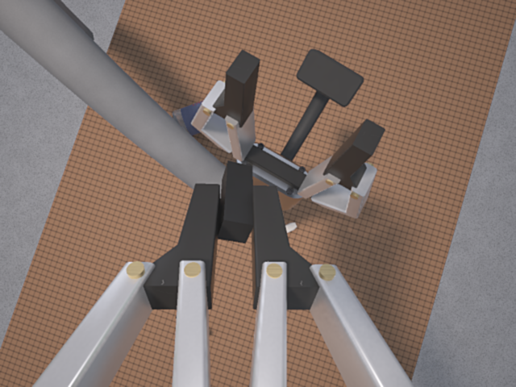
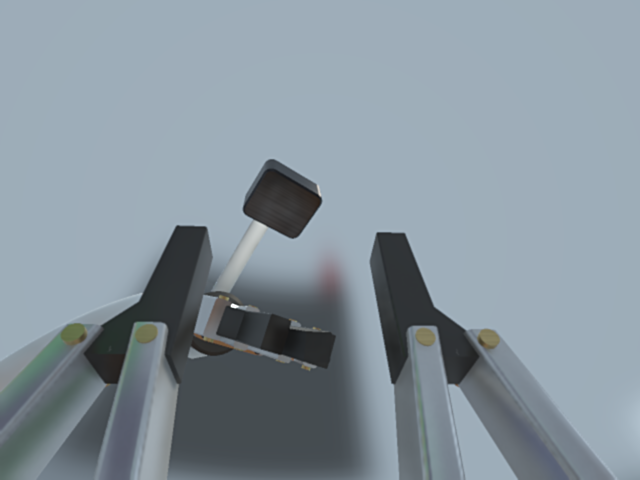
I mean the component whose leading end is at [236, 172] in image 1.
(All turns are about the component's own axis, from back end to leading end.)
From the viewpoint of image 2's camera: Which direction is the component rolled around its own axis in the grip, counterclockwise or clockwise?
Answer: counterclockwise
